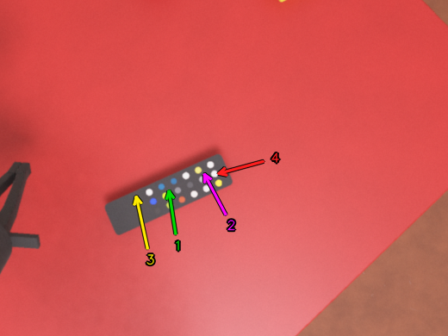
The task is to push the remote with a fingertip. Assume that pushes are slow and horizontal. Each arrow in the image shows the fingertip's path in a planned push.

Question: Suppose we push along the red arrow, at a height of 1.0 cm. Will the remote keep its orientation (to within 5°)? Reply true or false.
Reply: true
